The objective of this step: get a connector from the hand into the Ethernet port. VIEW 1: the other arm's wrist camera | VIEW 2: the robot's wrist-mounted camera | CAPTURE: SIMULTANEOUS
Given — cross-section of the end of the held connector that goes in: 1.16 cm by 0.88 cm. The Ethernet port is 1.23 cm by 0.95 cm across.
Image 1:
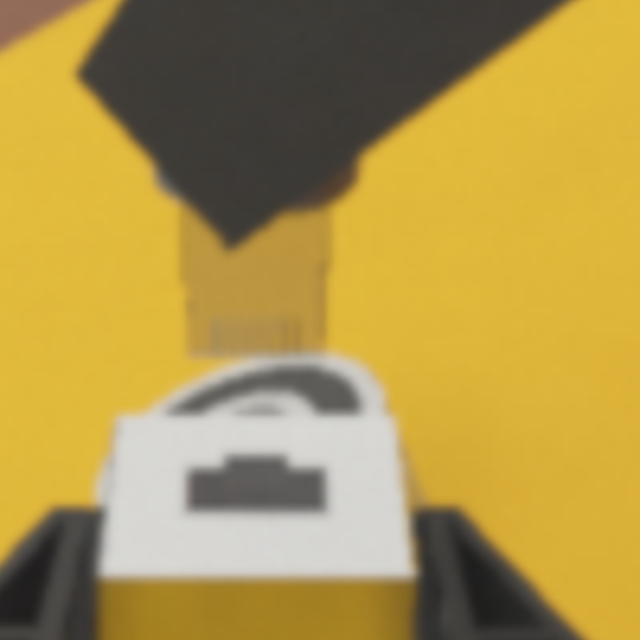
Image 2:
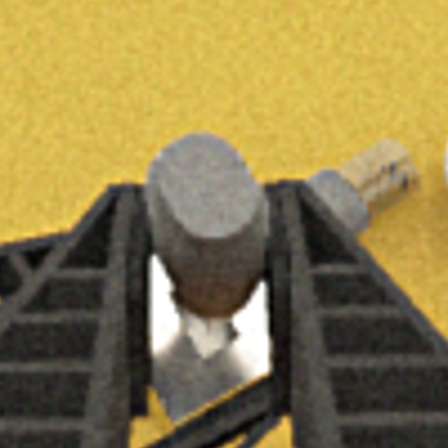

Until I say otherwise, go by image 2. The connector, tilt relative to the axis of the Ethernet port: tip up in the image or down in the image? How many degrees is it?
Up, 2°
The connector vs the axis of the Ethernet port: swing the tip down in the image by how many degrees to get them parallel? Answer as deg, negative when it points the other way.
2
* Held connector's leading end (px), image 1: [255, 337]
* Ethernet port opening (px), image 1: [256, 488]
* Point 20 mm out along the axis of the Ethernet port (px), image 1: [257, 284]
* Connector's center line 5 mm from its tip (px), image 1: [255, 286]
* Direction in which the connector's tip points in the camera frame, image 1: [0.00, 0.81, 0.58]
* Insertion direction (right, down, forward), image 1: [0.00, 0.86, 0.52]
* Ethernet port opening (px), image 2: [203, 314]
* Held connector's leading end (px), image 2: [208, 288]
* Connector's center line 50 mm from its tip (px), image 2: [206, 193]
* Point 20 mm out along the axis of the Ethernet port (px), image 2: [211, 281]
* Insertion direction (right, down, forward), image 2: [-0.07, 0.33, 0.94]
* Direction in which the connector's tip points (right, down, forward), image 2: [-0.01, 0.29, 0.96]
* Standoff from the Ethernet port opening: 15.0 mm
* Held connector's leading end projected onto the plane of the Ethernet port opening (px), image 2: [202, 313]
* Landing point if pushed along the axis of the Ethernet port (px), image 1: [254, 488]
